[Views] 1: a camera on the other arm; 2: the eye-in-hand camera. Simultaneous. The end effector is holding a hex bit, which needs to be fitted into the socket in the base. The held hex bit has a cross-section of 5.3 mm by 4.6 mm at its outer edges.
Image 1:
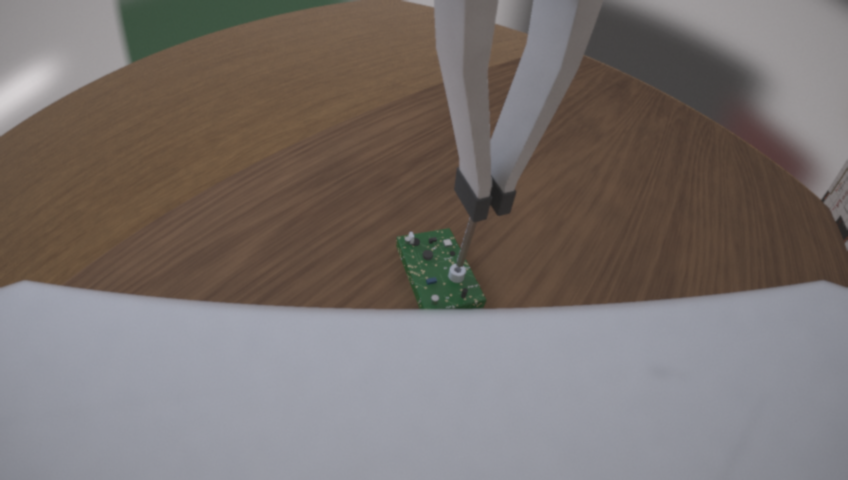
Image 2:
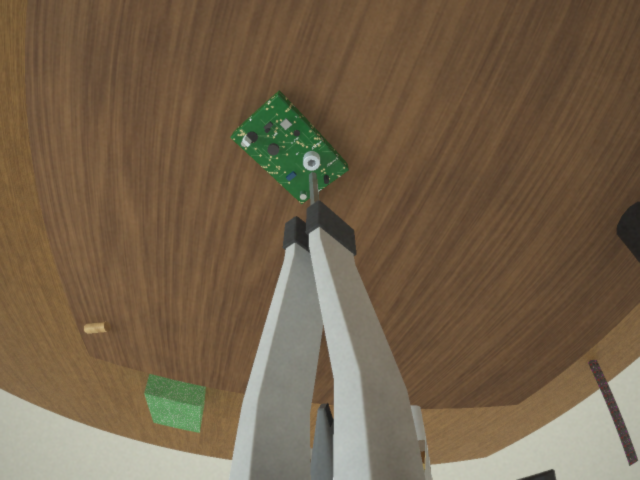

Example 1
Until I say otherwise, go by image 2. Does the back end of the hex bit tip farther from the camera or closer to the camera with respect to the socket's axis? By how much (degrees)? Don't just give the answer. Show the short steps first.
If it were straight, the hex bit would be seen about 29° from end-on
It's seen about 27° from end-on
Its back end leans 29 - 27 = 2° closer to the camera, so its tip points farther from the camera
So: 2° closer

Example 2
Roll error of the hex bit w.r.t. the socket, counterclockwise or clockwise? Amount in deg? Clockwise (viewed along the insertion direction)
Hard to tell from this view: probably between 2° clockwise and 30° counterclockwise. I'd look again from closer, or from another side.

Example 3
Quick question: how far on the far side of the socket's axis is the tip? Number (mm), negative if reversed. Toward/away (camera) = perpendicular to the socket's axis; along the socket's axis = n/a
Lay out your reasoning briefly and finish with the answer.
Image 2: tip at (312,175), socket at (311,163)
Image 1: tip at (459,264), socket at (458,269)
Let g be the gap along the axis, d the offset away from image 2's camera, and s the offset to the right in image 2
s ≈ 0.6 mm
In image 2 it looks 7.5 mm out along the axis: 0.45 g + 0.89 d = 7.5
In image 1 it looks 3.2 mm out along the axis: 0.65 g - 0.75 d - 0.09 s = 3.2
Solving: g = 9.3 mm, d = 3.7 mm
So: 3.7

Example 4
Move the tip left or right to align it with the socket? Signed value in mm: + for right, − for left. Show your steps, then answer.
Tip at (312,175), socket at (311,163)
Gap along the axis ≈ 9.2 mm
Pushed straight in, it lands at (312,168)
Its miss has a component of 0.9 px right
Scale that way ≈ 1.57 px/mm
Offset = 0.9 / 1.57 = 0.6 mm
So: -0.6

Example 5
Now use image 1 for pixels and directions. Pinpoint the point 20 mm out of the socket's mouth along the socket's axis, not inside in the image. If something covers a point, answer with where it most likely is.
(463,249)

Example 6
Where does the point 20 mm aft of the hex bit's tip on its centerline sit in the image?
(466,243)

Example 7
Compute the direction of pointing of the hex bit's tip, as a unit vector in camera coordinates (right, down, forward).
[-0.13, 0.70, 0.70]

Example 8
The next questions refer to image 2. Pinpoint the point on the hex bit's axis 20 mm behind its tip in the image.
(314,191)

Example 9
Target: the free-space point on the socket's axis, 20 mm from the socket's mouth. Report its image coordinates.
(311,178)

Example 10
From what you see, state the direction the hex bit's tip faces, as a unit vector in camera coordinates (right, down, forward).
[-0.05, -0.61, 0.79]

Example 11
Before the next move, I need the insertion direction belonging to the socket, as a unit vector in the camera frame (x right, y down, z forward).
[-0.03, -0.64, 0.77]

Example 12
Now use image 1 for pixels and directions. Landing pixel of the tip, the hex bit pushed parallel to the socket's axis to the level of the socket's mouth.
(457,273)
